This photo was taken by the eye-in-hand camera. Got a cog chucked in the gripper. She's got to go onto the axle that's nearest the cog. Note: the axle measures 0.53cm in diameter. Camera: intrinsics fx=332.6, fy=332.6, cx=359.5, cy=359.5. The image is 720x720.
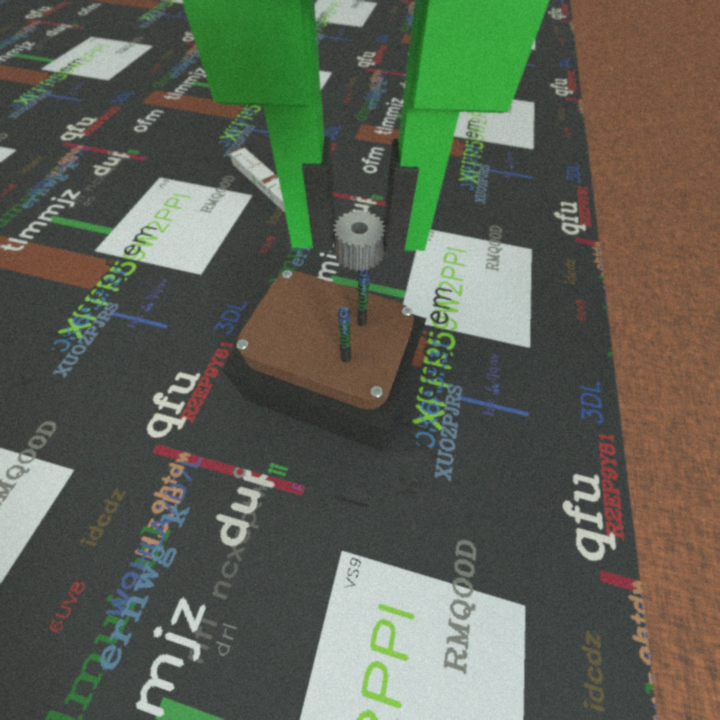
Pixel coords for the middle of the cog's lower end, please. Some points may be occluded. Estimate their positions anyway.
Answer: (358, 253)
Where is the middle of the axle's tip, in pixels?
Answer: (364, 269)
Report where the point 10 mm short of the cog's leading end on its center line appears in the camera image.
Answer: (359, 234)
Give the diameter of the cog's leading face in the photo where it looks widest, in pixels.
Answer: 43 px
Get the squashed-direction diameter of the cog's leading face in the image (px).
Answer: 31 px
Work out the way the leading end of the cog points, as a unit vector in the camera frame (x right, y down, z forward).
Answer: [-0.02, 0.48, 0.88]
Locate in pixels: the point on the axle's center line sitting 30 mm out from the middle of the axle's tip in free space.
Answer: (366, 211)
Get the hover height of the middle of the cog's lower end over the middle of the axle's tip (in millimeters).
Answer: 9.6 mm
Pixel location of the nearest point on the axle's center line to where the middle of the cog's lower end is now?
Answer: (364, 253)
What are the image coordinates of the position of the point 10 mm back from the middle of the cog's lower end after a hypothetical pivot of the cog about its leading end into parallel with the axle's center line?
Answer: (359, 234)
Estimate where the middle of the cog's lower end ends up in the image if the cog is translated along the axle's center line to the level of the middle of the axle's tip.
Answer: (358, 269)
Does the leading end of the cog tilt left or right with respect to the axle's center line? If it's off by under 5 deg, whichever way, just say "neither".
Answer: neither
